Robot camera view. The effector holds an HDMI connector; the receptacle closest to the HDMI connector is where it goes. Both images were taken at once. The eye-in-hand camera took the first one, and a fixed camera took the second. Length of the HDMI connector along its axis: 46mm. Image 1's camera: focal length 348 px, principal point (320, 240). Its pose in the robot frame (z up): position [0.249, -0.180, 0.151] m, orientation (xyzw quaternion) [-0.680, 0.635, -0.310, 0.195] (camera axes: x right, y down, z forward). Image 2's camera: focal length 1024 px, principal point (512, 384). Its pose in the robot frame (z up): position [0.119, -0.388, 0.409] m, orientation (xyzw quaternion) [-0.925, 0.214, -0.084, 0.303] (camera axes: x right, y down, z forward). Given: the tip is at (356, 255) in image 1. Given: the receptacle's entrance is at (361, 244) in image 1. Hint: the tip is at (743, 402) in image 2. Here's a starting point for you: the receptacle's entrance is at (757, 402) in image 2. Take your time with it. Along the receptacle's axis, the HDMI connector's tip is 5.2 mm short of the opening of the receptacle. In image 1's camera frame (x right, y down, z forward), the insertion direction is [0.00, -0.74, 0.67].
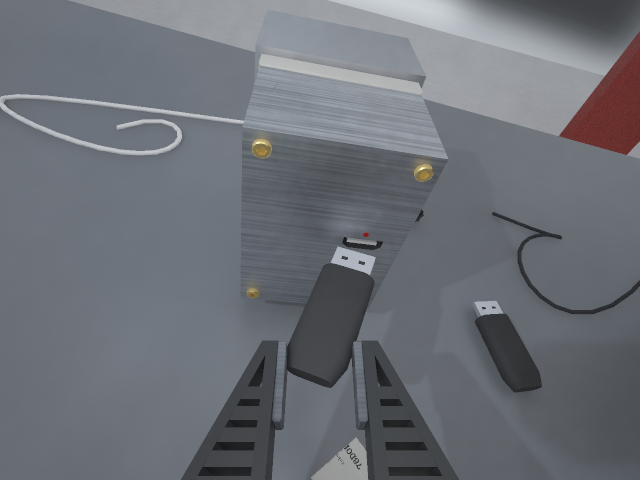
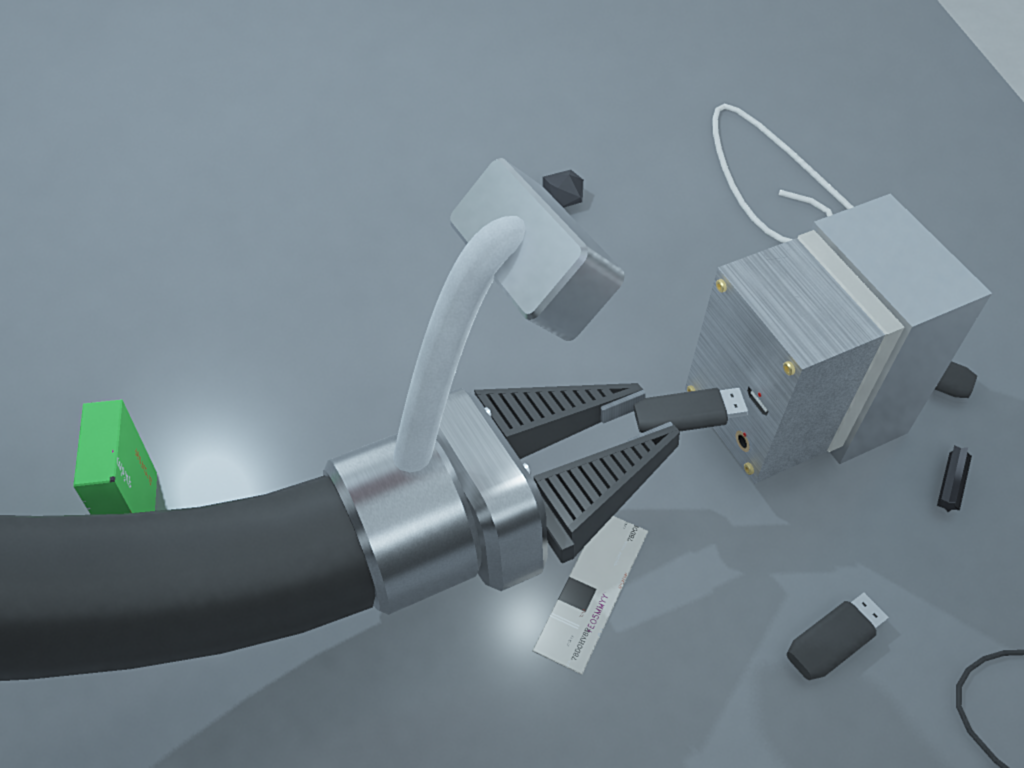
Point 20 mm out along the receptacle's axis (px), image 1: (366, 289)
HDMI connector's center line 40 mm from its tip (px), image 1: (316, 358)
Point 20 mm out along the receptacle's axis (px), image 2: (717, 418)
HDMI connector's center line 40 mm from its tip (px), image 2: (650, 416)
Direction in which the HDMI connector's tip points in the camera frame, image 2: [0.99, -0.14, 0.01]
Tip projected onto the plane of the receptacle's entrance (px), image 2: (753, 398)
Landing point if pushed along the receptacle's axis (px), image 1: (355, 244)

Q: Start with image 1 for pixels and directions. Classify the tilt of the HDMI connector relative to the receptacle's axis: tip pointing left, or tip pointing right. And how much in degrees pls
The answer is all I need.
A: Right, 21 degrees

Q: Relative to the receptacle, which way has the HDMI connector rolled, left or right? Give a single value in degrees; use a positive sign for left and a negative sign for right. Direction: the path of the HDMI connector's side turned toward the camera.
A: 10

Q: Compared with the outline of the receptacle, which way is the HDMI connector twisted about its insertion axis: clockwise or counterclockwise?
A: It's twisted counterclockwise.
